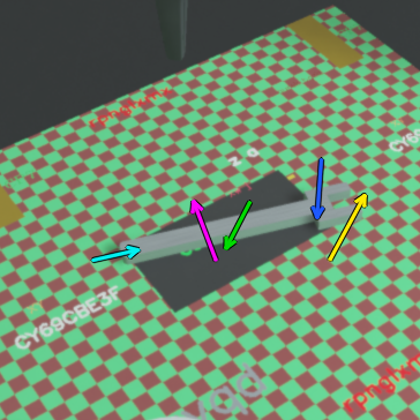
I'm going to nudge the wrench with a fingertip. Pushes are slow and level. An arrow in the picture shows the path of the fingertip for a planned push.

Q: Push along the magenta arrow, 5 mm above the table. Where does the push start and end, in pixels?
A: From (215, 259) to (193, 201)

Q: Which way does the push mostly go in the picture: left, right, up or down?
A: up

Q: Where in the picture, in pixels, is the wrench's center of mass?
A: (251, 224)

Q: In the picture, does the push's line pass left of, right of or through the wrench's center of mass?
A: Left of it

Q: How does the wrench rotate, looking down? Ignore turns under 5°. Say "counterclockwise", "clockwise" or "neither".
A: clockwise
